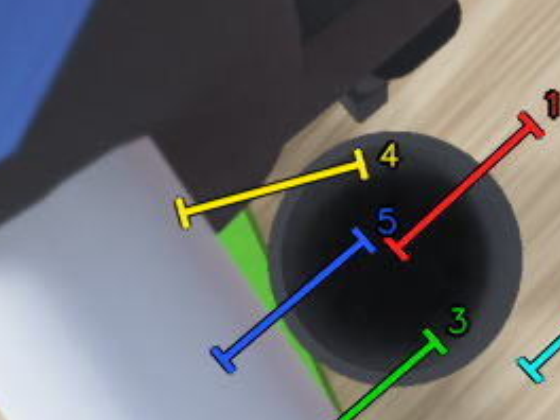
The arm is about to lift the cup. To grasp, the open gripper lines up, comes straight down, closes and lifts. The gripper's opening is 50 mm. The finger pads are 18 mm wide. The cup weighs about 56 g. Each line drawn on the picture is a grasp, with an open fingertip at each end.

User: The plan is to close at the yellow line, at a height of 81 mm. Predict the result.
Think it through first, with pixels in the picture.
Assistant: Open fingertips: [182, 212] and [361, 163]
Way in: a finger hits the cup at [364, 134].
Answer: A finger hits the cup on the way in.
